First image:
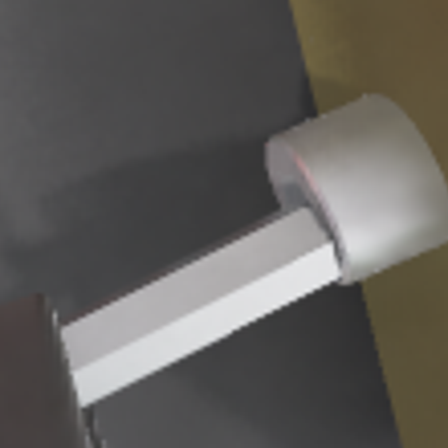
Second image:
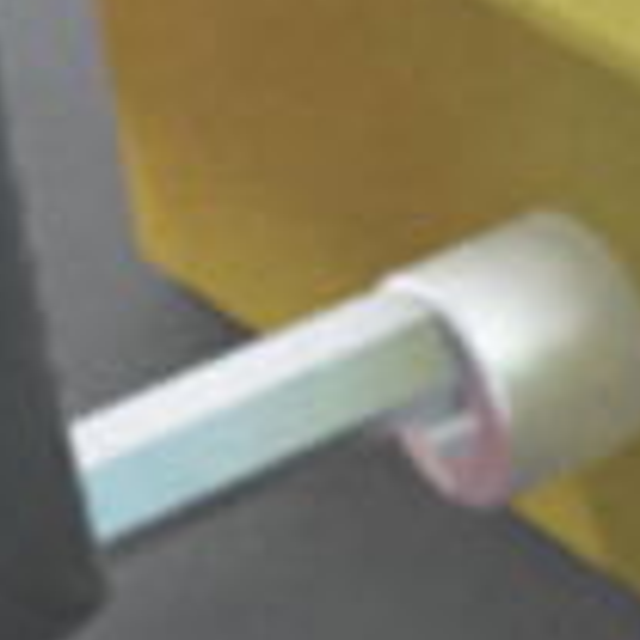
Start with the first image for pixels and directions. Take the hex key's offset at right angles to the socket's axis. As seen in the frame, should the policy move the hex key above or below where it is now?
Above

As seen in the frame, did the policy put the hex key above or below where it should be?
Below

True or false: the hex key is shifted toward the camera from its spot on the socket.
True

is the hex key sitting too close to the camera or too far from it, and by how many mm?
too close to the camera, 2.5 mm

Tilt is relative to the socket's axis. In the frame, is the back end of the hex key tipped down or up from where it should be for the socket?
down
